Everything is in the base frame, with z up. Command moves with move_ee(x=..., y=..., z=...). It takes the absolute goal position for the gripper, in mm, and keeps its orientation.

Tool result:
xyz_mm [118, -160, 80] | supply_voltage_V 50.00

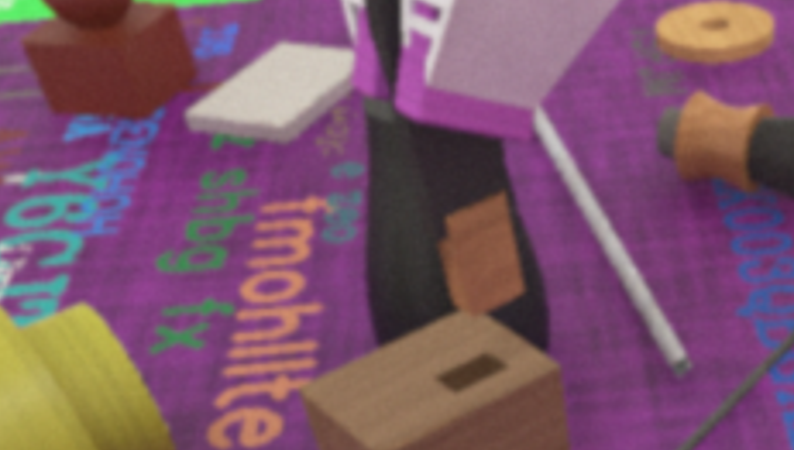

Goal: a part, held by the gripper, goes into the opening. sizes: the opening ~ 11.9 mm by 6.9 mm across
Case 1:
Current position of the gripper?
[118, -160, 80]

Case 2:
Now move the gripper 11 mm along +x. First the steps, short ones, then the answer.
Now at [118, -160, 80]
Move by [11, 0, 0]
x: 118 + 11 = 129
y: -160 + 0 = -160
z: 80 + 0 = 80
Answer: move_ee(x=129, y=-160, z=80)

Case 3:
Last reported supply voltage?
50.00 V
